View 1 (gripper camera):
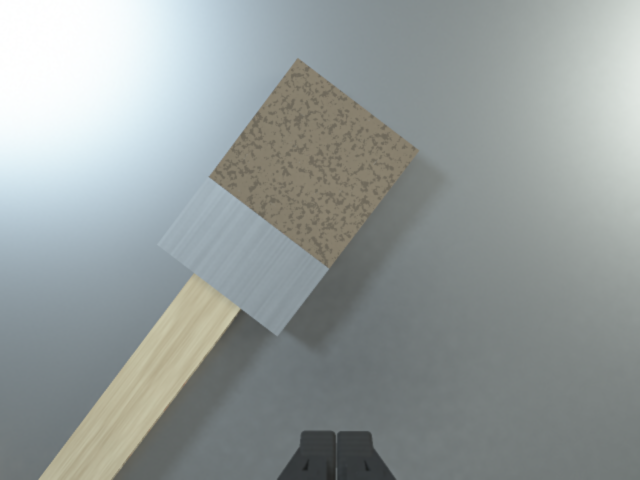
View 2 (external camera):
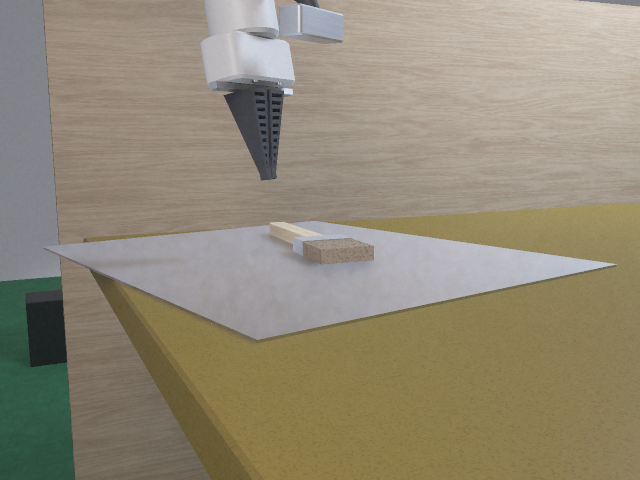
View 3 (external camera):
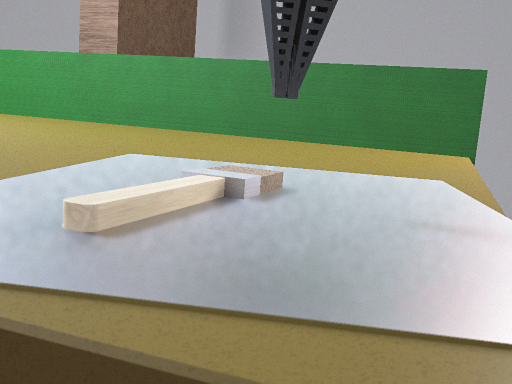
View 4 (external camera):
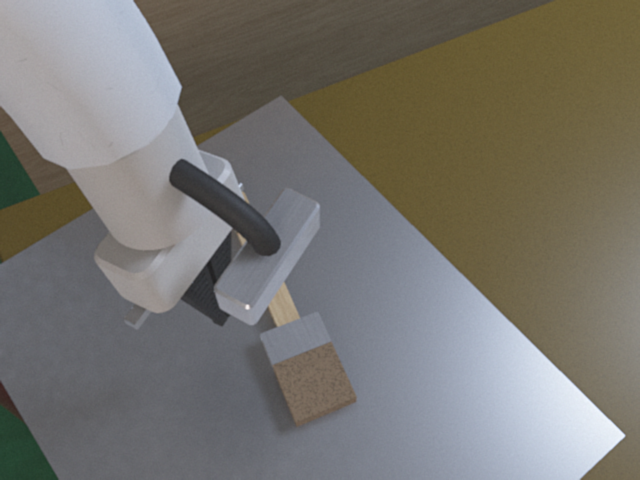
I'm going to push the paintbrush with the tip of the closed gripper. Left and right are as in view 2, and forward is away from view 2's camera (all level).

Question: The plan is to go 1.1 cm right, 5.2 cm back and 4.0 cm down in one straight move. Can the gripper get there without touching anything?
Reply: Yes.
